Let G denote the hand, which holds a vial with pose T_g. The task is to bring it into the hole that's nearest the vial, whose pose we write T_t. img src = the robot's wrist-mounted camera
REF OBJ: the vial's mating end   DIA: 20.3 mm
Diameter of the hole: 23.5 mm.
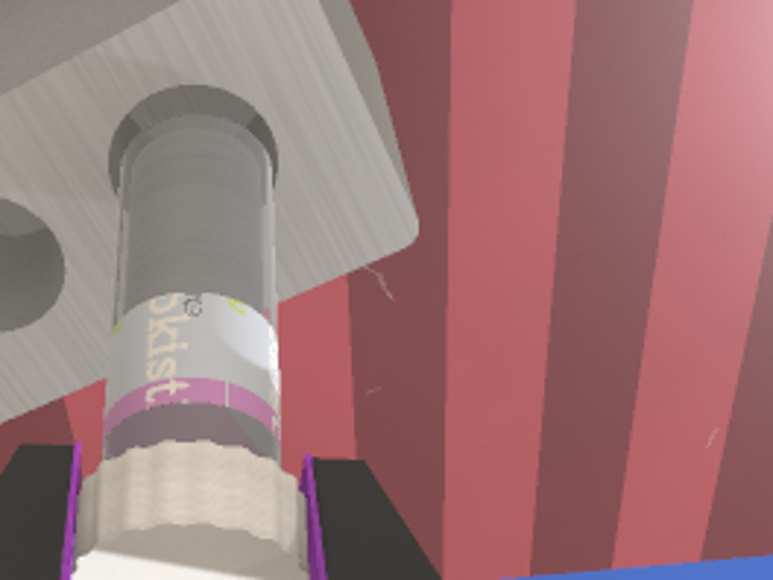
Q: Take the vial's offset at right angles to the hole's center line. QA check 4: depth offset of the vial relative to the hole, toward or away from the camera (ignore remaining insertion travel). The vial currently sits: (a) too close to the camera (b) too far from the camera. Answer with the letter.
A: a

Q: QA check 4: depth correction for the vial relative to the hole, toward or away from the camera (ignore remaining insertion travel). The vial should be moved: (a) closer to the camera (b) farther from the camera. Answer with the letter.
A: b

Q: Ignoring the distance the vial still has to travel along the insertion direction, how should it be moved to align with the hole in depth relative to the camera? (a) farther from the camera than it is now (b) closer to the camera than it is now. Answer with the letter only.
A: a

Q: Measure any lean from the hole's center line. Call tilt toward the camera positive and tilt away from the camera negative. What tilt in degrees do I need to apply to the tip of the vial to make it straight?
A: -14°

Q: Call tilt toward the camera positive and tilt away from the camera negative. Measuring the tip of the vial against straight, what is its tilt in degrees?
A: +14°

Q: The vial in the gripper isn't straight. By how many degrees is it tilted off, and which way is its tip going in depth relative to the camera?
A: 14°, tip toward the camera
